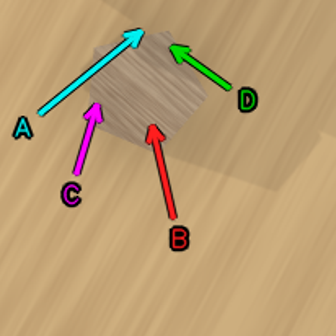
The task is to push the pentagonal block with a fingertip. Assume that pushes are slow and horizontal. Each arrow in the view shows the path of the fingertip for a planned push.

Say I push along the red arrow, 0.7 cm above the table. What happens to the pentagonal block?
It slides along with almost no turn.
